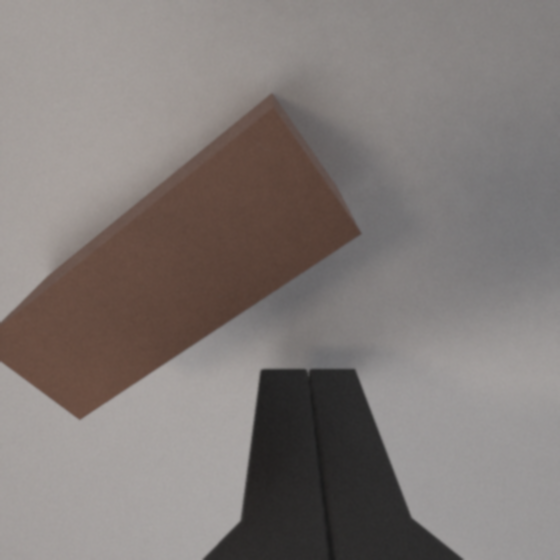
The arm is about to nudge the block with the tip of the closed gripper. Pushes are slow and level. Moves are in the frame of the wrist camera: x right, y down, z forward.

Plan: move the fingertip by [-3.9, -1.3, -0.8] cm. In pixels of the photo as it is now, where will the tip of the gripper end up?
[93, 347]

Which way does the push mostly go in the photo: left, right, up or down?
left

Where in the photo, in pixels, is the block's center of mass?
[174, 258]

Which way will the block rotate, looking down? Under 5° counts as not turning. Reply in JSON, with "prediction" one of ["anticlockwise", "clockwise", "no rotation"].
{"prediction": "clockwise"}

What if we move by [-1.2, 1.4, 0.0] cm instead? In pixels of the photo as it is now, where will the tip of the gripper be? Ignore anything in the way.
[244, 476]

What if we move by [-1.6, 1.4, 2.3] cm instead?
[237, 434]
